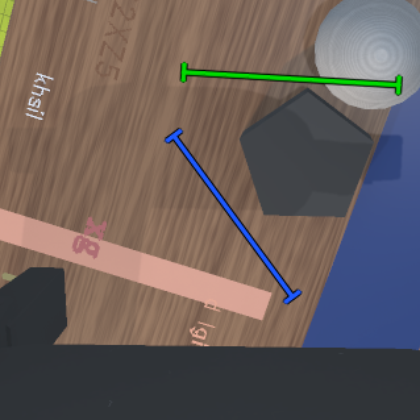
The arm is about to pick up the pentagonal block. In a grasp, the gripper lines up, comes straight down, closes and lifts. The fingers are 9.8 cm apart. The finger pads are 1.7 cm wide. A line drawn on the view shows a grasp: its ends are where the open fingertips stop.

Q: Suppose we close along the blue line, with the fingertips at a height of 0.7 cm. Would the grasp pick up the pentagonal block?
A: No.
